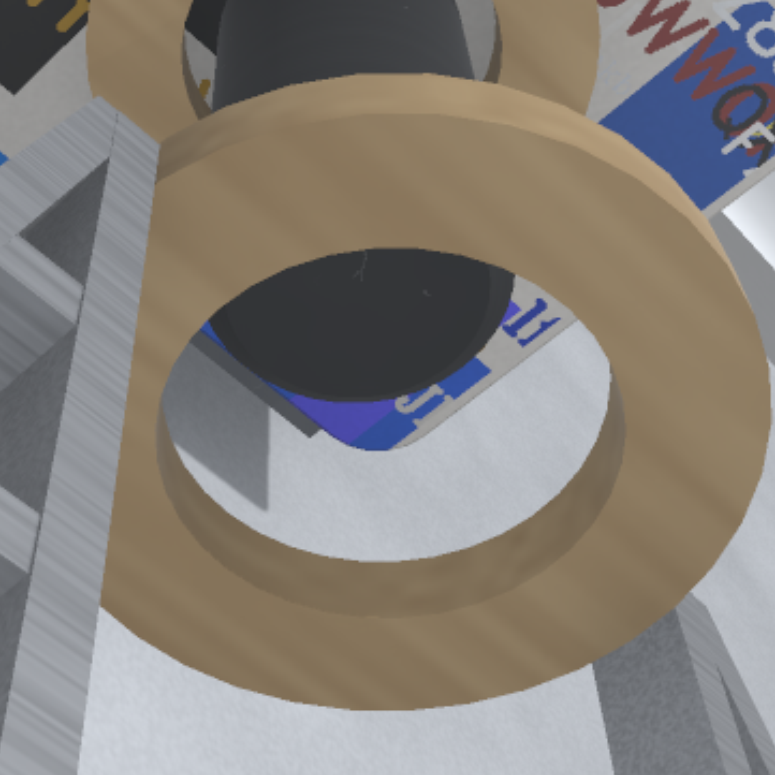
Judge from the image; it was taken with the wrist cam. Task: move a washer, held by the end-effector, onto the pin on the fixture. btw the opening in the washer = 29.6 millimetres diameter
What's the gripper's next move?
It's lined up and straight, so push it straight on.
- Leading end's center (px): (384, 393)
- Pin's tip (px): (356, 290)
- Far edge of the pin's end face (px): (364, 397)
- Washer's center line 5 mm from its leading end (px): (388, 441)
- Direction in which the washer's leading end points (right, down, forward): [0.04, -0.49, 0.87]
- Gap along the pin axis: 10 mm
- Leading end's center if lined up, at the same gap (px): (361, 371)
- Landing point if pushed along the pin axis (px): (376, 310)
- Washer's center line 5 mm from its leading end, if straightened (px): (388, 441)
